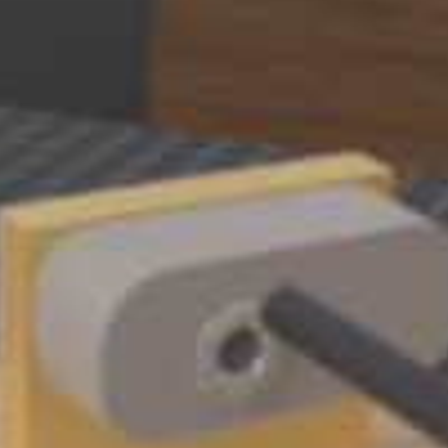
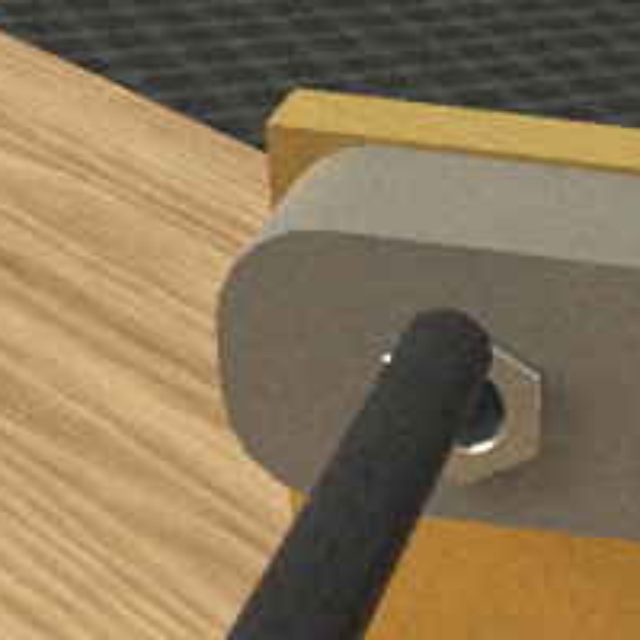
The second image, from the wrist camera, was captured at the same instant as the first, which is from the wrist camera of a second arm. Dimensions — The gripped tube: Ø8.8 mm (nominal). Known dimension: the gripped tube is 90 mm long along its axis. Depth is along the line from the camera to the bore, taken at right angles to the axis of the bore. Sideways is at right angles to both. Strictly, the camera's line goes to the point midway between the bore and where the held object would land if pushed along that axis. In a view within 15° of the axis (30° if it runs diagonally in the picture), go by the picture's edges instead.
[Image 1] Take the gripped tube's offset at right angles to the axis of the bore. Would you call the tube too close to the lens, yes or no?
Yes

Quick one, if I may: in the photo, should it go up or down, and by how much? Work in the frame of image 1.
Down, 10 mm
